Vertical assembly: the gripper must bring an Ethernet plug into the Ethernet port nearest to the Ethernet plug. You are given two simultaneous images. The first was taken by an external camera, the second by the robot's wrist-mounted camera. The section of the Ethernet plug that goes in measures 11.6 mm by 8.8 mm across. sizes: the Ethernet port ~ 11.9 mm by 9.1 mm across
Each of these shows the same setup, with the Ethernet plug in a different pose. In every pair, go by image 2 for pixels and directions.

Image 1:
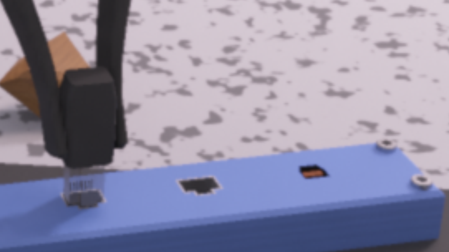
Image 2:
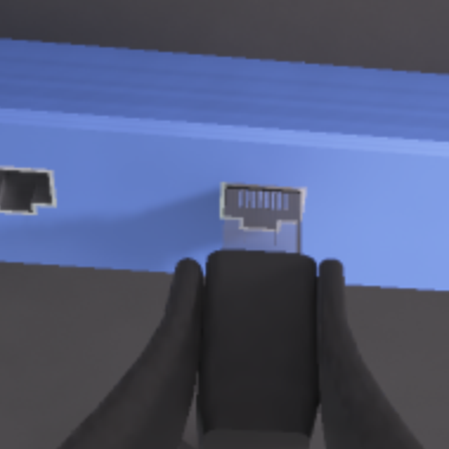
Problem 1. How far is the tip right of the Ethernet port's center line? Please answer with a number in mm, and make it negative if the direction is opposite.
0.0
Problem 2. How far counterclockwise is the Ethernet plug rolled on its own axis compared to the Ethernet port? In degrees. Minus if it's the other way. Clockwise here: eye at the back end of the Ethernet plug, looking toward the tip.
0.0
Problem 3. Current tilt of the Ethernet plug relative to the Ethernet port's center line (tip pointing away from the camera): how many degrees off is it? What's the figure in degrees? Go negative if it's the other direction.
-0.2
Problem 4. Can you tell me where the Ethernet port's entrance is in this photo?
[262, 203]
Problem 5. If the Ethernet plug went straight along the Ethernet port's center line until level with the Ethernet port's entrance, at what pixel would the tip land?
[262, 203]

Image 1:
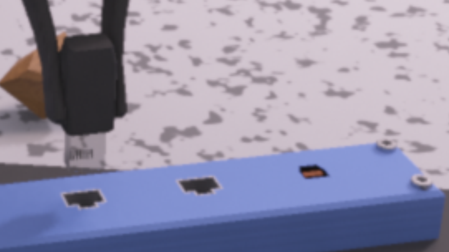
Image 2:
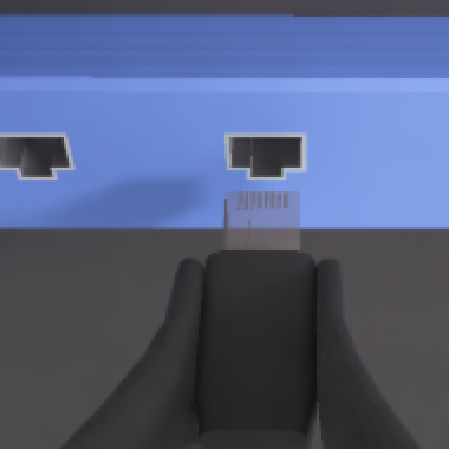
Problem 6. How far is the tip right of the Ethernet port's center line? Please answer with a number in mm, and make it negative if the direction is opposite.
0.0
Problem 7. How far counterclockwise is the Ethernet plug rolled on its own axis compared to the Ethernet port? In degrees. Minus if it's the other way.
0.0
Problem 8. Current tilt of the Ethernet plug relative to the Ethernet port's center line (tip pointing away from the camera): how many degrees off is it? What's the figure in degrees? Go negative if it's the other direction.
0.0
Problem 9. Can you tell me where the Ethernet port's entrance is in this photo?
[265, 152]
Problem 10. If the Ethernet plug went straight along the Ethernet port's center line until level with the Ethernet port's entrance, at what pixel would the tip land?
[265, 152]

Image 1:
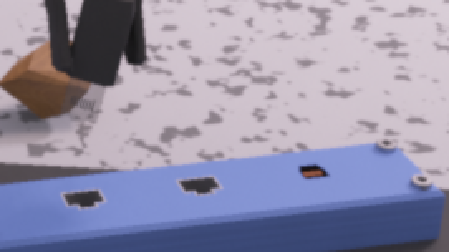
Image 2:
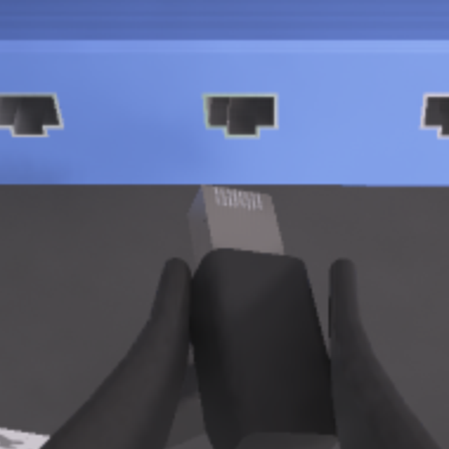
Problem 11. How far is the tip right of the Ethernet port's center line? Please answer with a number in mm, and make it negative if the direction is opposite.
-1.0
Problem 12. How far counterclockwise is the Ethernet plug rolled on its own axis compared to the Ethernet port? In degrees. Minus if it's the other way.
-23.7
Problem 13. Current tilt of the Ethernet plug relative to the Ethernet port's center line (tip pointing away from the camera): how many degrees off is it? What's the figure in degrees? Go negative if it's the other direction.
-1.9
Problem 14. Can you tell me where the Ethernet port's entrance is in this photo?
[240, 111]
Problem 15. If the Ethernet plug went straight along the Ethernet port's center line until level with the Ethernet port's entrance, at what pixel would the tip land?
[236, 87]
